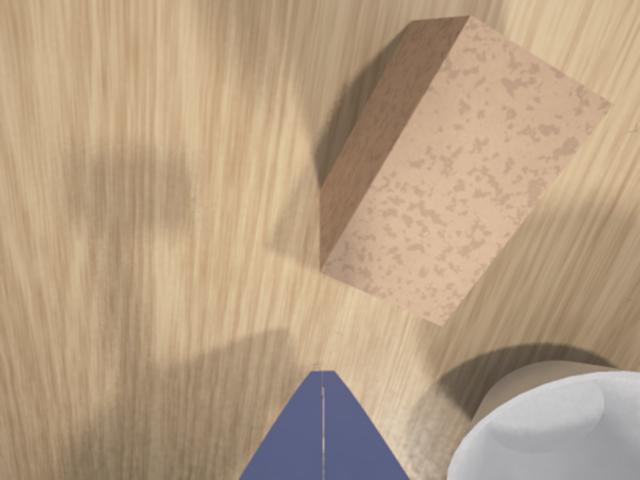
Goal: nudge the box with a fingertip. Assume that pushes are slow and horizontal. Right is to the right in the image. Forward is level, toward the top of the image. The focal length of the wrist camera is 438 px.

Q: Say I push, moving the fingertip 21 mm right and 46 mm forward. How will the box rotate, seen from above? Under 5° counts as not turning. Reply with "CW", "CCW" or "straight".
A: straight
